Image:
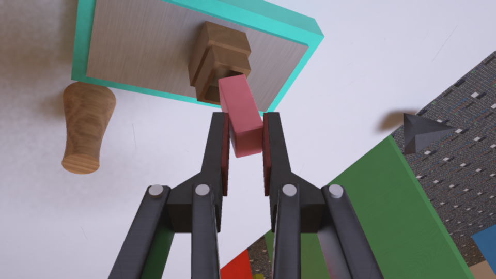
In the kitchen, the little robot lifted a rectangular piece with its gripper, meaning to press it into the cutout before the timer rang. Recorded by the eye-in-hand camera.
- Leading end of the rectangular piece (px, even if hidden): (232, 91)
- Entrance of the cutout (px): (223, 86)
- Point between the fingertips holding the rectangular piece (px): (246, 127)
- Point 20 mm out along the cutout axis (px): (229, 114)
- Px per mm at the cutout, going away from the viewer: 1.5

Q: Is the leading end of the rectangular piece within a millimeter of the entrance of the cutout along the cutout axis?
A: No
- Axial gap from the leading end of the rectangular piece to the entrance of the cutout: 9 mm
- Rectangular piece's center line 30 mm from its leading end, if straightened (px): (242, 138)
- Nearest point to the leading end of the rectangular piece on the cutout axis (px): (226, 99)
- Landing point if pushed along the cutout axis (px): (229, 78)

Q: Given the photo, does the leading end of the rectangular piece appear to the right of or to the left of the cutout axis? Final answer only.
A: Right

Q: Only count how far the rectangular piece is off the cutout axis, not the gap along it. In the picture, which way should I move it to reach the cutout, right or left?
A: left

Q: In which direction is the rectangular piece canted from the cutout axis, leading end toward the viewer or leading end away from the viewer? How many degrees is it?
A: Toward, 3.5°

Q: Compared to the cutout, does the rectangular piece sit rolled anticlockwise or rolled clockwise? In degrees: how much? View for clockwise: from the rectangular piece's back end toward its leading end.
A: Anticlockwise, 25.7°

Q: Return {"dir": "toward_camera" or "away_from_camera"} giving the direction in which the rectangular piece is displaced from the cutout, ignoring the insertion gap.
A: {"dir": "toward_camera"}

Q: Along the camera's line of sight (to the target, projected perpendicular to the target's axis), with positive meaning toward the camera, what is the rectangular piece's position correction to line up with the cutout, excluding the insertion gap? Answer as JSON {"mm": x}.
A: {"mm": -5}
